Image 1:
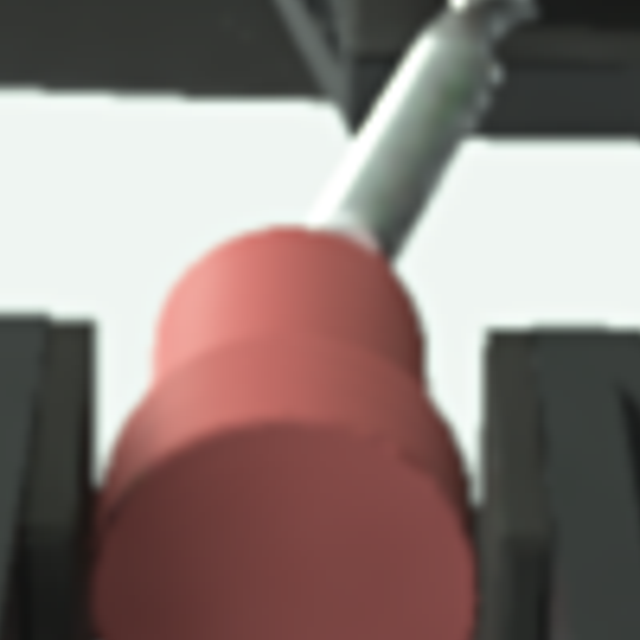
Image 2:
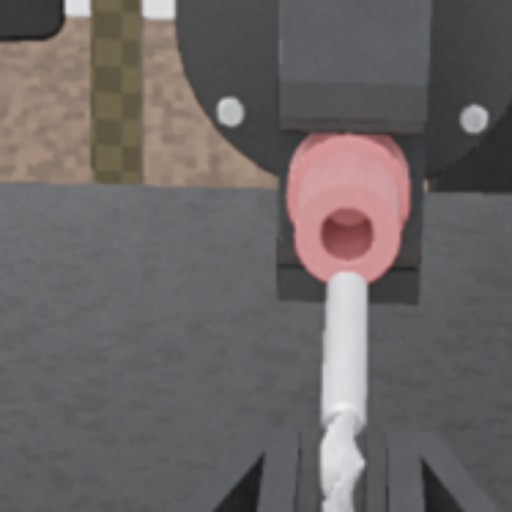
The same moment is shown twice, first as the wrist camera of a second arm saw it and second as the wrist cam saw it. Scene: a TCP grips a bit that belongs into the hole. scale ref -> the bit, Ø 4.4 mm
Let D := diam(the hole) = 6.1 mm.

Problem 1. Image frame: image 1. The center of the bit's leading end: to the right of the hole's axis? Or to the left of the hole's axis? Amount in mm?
right, 2.3 mm

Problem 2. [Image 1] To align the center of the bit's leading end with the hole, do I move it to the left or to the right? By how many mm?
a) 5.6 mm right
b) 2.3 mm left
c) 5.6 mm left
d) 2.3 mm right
b

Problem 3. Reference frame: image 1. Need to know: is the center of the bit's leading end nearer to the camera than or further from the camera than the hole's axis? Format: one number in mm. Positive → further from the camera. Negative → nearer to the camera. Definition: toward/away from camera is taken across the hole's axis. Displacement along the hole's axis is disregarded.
0.2
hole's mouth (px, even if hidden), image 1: (290, 354)
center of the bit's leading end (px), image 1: (344, 260)
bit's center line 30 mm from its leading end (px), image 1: (465, 52)
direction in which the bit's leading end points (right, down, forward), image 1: [-0.21, 0.40, -0.89]
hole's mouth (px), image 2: (347, 235)
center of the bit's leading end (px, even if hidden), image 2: (347, 287)
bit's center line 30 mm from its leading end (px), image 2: (342, 447)
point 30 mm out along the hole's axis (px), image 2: (344, 323)
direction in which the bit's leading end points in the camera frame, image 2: [0.00, -0.59, 0.81]
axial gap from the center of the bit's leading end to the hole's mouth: 11.5 mm
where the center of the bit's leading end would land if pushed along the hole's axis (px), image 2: (348, 255)
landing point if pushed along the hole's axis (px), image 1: (345, 358)
